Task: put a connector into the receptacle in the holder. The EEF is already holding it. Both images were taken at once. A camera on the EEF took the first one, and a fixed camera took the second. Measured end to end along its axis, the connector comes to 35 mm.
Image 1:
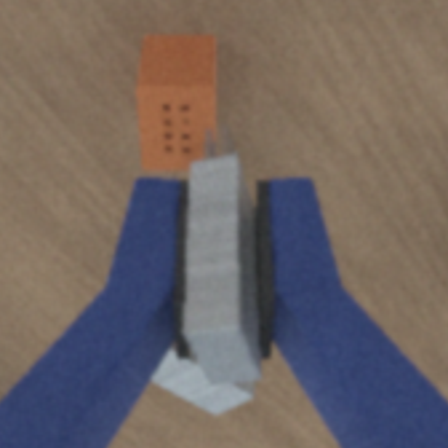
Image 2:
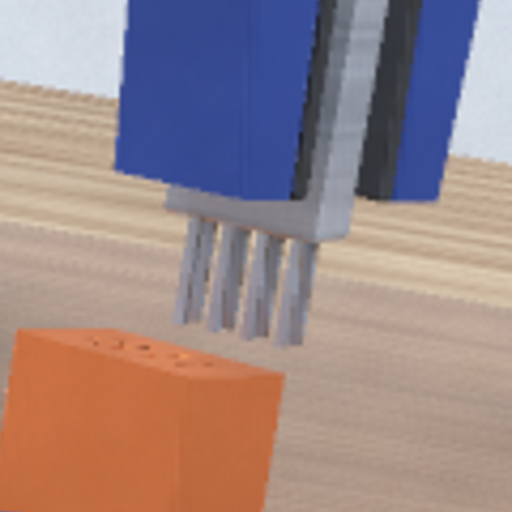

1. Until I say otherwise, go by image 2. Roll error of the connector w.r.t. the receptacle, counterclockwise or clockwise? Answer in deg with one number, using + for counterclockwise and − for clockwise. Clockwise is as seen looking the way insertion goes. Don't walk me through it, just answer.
14
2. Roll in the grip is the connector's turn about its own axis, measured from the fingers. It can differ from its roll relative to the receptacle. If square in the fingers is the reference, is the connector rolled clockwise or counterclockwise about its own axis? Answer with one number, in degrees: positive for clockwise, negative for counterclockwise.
-14
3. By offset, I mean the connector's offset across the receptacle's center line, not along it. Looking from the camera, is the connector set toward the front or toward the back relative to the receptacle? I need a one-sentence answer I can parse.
It is set toward the back.
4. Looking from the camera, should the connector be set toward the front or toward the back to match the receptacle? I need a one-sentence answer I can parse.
It should be set toward the front.
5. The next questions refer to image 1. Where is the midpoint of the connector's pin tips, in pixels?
[224, 148]
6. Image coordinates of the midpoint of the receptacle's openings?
[176, 130]
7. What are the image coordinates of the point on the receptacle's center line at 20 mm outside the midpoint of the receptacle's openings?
[169, 234]
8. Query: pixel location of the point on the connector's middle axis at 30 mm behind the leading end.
[223, 322]
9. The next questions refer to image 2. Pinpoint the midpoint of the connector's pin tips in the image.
[237, 334]
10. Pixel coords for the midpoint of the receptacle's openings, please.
[150, 352]
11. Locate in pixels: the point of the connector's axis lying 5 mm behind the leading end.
[249, 262]
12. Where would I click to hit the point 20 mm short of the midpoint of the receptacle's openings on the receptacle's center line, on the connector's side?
[196, 57]
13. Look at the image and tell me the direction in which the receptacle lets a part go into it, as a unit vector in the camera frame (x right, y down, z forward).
[-0.15, 0.97, 0.18]
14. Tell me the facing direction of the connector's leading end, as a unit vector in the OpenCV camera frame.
[-0.16, 0.97, 0.19]
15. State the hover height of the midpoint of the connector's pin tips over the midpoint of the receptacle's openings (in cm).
0.16 cm
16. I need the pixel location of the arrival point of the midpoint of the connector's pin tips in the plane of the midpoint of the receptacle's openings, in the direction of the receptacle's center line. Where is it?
[233, 356]
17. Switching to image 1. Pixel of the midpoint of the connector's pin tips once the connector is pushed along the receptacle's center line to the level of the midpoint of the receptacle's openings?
[224, 141]
